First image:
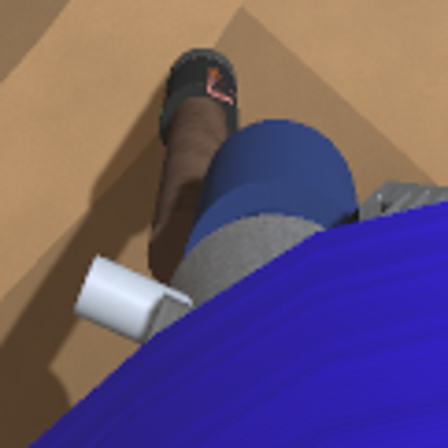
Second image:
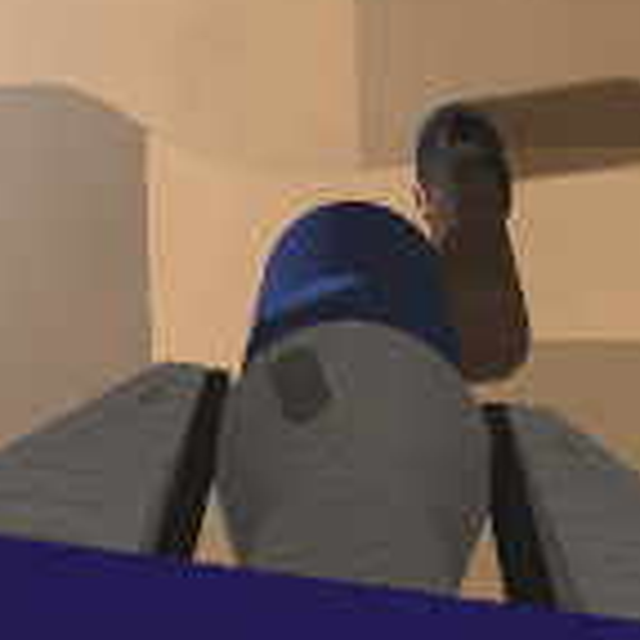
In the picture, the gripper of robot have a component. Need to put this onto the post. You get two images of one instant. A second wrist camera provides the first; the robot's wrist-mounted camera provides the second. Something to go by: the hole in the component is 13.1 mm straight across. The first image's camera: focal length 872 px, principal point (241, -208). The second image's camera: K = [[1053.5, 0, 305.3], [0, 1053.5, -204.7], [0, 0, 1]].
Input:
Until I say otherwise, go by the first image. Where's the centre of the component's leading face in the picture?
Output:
(278, 197)
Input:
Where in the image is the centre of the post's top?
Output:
(189, 254)
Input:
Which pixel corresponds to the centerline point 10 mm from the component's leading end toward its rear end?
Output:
(277, 226)
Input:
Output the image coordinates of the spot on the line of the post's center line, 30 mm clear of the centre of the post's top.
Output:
(180, 368)
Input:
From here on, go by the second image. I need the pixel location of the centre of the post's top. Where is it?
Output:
(479, 331)
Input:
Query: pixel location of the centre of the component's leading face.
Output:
(354, 294)
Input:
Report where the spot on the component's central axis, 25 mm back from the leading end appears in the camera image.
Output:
(352, 395)
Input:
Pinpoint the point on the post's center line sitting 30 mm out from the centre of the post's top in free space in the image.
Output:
(492, 454)
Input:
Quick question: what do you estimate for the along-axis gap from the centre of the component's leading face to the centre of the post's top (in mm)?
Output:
1.1
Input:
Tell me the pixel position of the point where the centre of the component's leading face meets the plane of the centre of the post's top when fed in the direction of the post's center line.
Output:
(354, 291)
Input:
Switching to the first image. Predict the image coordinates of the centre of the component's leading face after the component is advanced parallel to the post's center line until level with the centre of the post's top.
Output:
(278, 195)
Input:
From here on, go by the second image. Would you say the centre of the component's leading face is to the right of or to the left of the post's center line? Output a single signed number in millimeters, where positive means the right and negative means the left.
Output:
-15.5
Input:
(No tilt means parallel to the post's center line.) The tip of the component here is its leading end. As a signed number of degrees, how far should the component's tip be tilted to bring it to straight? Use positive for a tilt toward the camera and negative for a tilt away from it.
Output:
-2°
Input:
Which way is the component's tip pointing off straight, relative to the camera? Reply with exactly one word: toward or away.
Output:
toward
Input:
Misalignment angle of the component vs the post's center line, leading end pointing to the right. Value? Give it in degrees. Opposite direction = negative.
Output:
-4
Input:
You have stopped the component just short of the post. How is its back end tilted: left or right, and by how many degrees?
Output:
Right, 4°
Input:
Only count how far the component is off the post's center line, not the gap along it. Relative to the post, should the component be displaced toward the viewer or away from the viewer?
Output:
Away from the viewer
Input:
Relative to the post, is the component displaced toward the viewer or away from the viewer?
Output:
Toward the viewer
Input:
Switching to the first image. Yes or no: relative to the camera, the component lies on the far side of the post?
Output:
No
